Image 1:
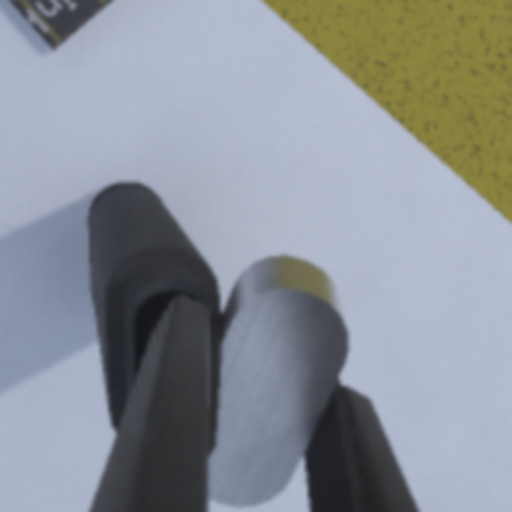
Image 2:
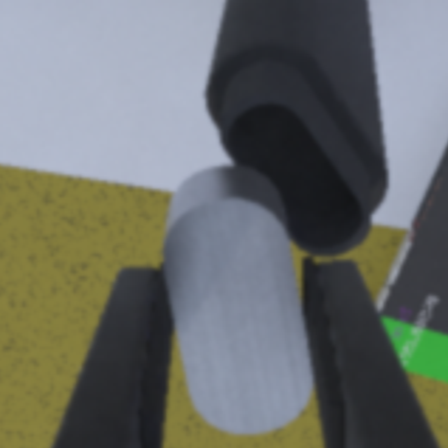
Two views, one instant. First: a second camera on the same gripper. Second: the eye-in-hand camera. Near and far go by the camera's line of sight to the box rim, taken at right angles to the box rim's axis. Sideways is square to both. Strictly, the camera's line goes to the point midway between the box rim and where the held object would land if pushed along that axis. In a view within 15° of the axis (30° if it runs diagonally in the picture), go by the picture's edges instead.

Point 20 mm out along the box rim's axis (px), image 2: (293, 253)
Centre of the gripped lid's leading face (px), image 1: (261, 357)
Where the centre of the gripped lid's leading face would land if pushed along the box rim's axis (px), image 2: (241, 236)
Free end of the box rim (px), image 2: (296, 178)

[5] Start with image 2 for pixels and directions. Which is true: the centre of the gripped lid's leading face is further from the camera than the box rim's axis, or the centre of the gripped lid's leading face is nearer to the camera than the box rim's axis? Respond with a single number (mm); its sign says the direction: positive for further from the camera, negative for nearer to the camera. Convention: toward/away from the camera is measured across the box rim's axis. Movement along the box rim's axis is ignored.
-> 11.4

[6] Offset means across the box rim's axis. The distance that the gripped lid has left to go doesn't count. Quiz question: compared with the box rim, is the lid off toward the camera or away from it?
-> Away from it

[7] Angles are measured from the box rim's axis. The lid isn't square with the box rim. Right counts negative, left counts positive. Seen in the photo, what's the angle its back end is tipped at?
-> -4°

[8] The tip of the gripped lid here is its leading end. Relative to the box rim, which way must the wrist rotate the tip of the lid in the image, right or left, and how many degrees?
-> Right, 4 degrees

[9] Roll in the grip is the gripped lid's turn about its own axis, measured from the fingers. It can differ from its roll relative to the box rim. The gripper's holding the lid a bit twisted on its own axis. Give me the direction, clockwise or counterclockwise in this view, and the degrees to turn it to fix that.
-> Clockwise, 8°
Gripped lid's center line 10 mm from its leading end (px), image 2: (238, 304)

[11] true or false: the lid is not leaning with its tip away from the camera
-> false
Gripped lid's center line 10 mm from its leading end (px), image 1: (262, 385)
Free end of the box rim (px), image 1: (172, 372)
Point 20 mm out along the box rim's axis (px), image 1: (187, 414)

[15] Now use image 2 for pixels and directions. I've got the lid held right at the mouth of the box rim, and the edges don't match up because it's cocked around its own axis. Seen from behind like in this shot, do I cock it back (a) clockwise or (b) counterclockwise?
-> b

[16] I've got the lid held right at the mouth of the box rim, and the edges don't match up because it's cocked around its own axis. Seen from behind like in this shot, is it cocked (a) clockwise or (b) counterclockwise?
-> a
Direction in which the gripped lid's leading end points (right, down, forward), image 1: [-0.02, -0.22, 0.97]
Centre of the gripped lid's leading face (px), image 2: (237, 274)
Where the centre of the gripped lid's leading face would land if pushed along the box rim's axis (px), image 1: (249, 340)
